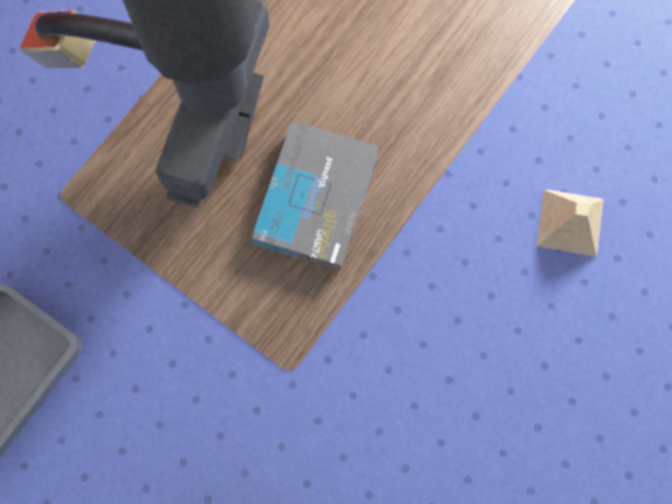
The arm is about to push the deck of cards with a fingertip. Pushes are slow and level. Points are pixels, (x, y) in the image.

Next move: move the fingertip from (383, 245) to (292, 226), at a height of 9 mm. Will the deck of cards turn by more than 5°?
Yes
